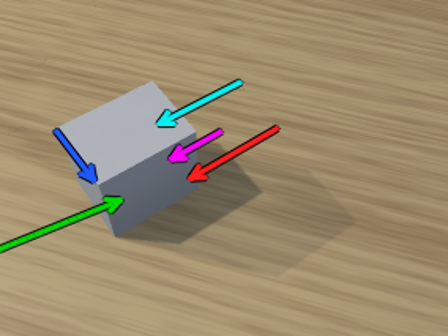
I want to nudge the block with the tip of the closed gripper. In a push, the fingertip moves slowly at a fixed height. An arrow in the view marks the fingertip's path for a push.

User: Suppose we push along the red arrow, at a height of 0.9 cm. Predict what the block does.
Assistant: It slides, and turns clockwise by about 25° (seen from above).
